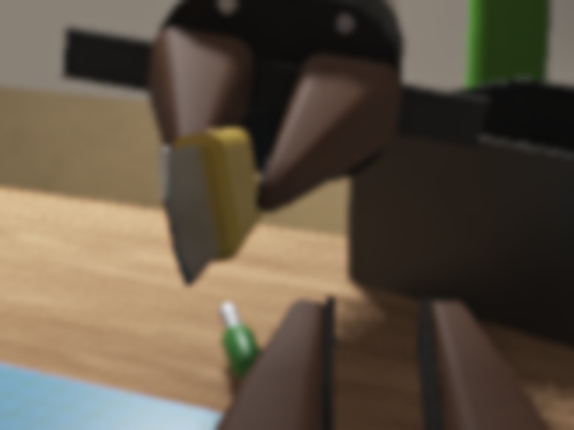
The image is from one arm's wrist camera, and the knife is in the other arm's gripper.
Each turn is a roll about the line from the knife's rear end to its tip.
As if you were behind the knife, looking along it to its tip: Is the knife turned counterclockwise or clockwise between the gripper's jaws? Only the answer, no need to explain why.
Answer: clockwise

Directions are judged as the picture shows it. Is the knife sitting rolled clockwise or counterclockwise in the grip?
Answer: counterclockwise

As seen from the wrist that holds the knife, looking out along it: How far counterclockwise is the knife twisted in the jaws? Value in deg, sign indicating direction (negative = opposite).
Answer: -19

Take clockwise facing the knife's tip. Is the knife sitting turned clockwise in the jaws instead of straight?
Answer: no

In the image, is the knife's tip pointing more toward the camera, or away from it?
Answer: toward
